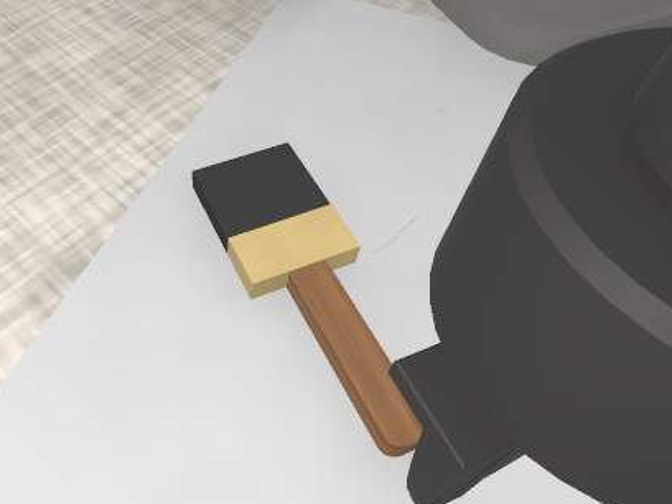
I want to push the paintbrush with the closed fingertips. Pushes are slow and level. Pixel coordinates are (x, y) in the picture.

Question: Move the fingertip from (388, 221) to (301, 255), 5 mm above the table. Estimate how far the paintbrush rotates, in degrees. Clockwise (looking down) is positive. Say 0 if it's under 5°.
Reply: 0
